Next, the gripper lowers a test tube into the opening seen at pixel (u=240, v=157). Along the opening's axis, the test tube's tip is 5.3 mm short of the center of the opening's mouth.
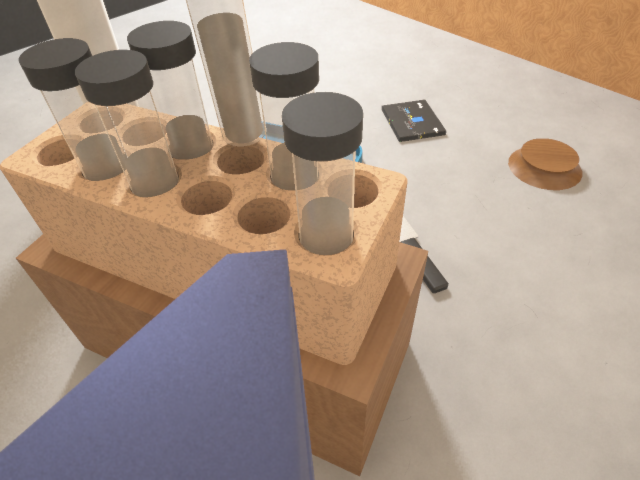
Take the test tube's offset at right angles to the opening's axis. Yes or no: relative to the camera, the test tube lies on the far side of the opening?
Yes

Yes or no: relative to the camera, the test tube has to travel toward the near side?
Yes

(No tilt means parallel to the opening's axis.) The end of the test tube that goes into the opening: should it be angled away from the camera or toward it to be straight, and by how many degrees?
Toward the camera, 2°

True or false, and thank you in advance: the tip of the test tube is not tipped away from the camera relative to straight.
False

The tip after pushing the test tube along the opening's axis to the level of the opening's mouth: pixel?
[246, 141]

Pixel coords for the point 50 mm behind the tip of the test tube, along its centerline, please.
[226, 50]

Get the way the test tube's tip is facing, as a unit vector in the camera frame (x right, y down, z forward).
[0.06, 0.65, 0.76]

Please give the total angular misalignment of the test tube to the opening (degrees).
3°
